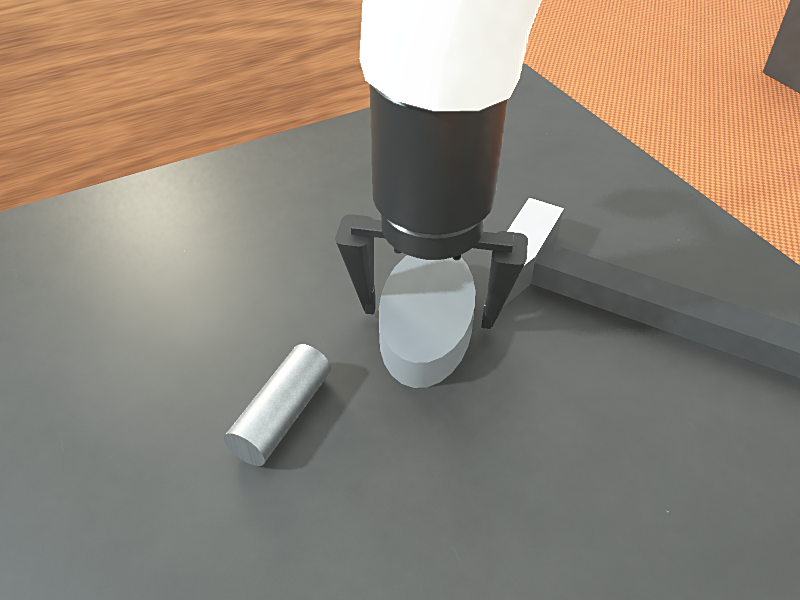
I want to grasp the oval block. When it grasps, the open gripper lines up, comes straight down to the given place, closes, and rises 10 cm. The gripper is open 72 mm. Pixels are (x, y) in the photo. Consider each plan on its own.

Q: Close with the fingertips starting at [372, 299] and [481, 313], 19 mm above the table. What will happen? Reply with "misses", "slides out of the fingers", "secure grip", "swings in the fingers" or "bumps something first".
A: secure grip

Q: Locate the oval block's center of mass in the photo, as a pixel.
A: [427, 312]

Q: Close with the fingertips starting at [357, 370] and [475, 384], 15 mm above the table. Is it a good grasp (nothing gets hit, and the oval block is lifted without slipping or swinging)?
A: No.

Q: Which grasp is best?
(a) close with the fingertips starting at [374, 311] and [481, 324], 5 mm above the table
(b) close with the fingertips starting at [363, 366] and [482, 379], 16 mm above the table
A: (a)

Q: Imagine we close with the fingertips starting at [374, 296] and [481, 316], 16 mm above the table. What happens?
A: It's held firmly, and lifts cleanly.

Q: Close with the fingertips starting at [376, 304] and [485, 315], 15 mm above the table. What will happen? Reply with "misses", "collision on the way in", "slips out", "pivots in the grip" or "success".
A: success

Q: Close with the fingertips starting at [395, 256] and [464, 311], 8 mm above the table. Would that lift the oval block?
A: No.
